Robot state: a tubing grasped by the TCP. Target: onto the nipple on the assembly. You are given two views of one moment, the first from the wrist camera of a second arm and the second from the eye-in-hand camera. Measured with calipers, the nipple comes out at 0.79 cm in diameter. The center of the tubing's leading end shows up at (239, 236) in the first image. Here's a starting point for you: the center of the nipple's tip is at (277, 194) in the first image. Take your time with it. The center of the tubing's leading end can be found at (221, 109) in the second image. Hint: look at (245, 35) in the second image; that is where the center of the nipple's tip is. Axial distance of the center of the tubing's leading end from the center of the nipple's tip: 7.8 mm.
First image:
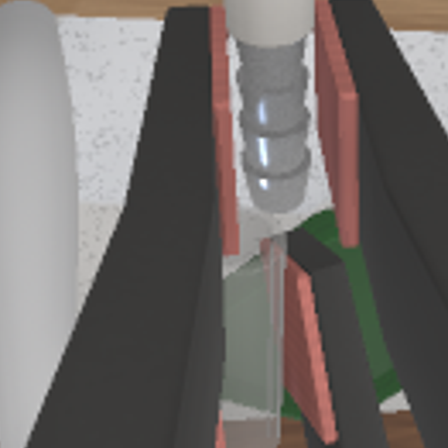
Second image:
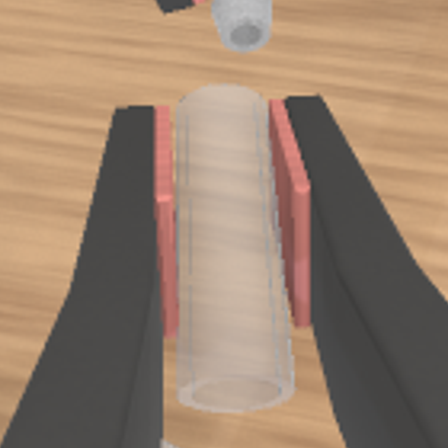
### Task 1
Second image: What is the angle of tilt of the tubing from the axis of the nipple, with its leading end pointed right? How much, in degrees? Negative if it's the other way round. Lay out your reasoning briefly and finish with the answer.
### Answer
Leading end at (221, 109)
30 mm back along its center line: (235, 379)
If it were straight, that would be at (247, 371)
The difference has a component of 13.2 px left
At about 10.84 px/mm, that's 13.2 / 10.84 = 1.2 mm
Its tail end leans asin(1.2 / 30) = 2° that way, so its leading end points right
=> 2
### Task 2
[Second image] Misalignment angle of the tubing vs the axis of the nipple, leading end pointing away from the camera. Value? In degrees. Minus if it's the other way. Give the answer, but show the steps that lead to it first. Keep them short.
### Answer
If it were straight, the tubing would be seen about 52° from end-on
It's seen about 56° from end-on
Its tail end leans 56 - 52 = 4° farther from the camera, so its leading end points closer to the camera
=> -4
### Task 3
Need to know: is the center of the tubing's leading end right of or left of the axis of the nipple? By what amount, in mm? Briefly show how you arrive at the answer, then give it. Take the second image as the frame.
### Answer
Leading end at (221, 109), nipple at (245, 35)
Gap along the axis ≈ 7.8 mm
Pushed straight on, it lands at (216, 59)
Its miss has a component of 31.8 px left
Scale that way ≈ 8.06 px/mm
Offset = 31.8 / 8.06 = 3.9 mm
=> Left, 3.9 mm
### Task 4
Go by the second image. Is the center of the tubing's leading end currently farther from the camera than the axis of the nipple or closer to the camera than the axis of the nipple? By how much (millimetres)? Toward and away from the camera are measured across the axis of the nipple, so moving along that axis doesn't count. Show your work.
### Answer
The second image: leading end at (221, 109), nipple at (245, 35)
The first image: leading end at (239, 236), nipple at (277, 194)
Let g be the gap along the axis, d the offset away from the second image's camera, and s the offset to the right in the second image
s ≈ -3.9 mm
In the second image it looks 8.3 mm out along the axis: 0.74 g + 0.68 d + 0.02 s = 8.3
In the first image it looks 4.3 mm out along the axis: 0.78 g - 0.61 d - 0.14 s = 4.3
Solving: g = 7.8 mm, d = 3.8 mm
=> Farther, 3.8 mm
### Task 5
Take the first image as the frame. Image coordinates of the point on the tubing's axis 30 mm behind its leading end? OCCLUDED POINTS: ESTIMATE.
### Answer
(238, 420)
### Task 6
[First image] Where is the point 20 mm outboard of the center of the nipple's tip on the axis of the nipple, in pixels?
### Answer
(284, 337)
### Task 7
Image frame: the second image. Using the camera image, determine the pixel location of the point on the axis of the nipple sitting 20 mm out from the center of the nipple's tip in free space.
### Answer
(265, 175)
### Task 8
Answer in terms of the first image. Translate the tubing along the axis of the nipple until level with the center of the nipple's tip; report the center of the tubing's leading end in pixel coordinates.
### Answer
(235, 179)
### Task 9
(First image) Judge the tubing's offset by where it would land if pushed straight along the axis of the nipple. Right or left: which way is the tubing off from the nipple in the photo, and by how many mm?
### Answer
Left, 4.6 mm
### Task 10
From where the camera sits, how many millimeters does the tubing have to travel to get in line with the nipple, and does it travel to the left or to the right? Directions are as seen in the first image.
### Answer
4.6 mm, to the right
